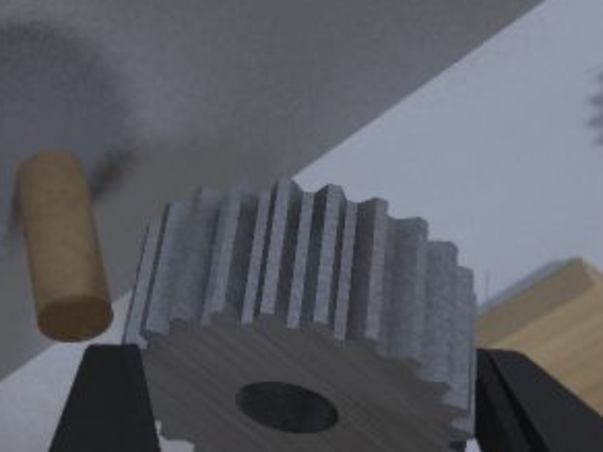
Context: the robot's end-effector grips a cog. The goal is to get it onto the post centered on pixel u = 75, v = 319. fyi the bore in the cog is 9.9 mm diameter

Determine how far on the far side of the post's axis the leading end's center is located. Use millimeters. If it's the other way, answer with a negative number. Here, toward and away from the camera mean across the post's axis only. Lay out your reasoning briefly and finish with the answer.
Leading end at (302, 276), post at (75, 319)
Gap along the axis ≈ 6.3 mm
Pushed straight on, it lands at (286, 232)
Its miss has a component of 41.5 px to the near side
Scale that way ≈ 5.63 px/mm
Offset = 41.5 / 5.63 = 7.4 mm
=> -7.4
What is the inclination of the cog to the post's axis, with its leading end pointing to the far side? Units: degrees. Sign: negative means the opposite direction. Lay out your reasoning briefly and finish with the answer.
If it were straight, the cog would be seen about 53° from end-on
It's seen about 57° from end-on
Its back end leans 57 - 53 = 4° to the far side, so its leading end points to the near side
=> -4
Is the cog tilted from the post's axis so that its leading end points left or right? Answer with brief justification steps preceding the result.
Leading end at (302, 276)
10 mm back along its center line: (292, 359)
If it were straight, that would be at (328, 354)
The difference has a component of 36.1 px left
At about 10.18 px/mm, that's 36.1 / 10.18 = 3.5 mm
Its back end leans asin(3.5 / 10) = 20° that way, so its leading end points right
=> right
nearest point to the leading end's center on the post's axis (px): (82, 363)
